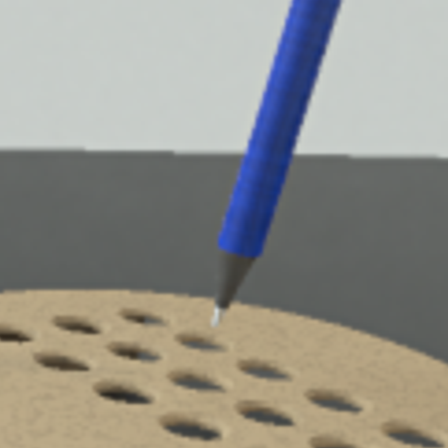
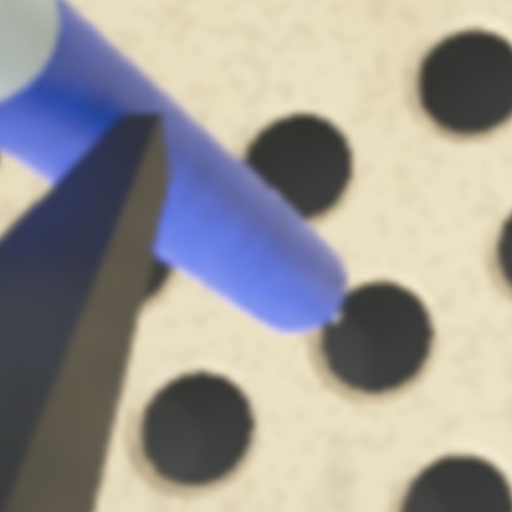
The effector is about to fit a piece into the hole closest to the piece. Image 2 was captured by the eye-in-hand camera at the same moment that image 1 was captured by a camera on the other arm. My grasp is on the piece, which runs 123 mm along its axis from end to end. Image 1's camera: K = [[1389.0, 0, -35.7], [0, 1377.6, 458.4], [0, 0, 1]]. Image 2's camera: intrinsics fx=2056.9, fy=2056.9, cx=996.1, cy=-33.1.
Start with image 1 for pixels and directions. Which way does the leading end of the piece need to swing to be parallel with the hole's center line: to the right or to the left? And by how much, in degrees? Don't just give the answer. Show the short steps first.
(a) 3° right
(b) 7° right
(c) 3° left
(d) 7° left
Leading end at (215,326)
50 mm back along its center line: (278,124)
If it were straight, that would be at (249,119)
The difference has a component of 28.7 px to the right
At about 4.43 px/mm, that's 28.7 / 4.43 = 6.5 mm
Its back end leans asin(6.5 / 50) = 7° that way, so its leading end points to the left
Answer: b

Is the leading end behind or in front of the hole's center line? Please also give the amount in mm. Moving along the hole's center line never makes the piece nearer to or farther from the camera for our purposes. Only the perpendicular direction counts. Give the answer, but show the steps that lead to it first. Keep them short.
Image 1: leading end at (215,326), hole at (200,379)
Image 2: leading end at (335,314), hole at (374,335)
Let g be the gap along the axis, d the offset away from image 1's camera, and s the offset to the right in image 1
s ≈ 1.5 mm
In image 1 it looks 13.5 mm out along the axis: 0.95 g + 0.31 d = 13.5
In image 2 it looks 4.7 mm out along the axis: 0.23 g + 0.96 d - 0.19 s = 4.7
Solving: g = 13.6 mm, d = 1.9 mm
Answer: 1.9 mm behind
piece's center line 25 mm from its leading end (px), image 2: (284,274)
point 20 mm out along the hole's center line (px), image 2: (332,330)
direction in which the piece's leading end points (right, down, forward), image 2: [-0.09, 0.33, 0.94]
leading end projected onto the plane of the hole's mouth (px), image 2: (363,318)
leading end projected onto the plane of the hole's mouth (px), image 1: (206,378)

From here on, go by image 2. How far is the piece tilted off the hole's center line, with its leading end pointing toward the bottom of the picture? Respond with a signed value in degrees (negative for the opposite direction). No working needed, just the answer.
7

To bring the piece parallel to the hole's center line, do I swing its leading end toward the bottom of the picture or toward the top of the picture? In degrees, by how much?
7° up

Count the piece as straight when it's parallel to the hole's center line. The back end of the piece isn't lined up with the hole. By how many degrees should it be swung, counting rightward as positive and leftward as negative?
-2°

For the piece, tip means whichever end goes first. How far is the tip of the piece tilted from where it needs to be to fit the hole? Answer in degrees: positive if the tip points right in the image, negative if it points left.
-2°
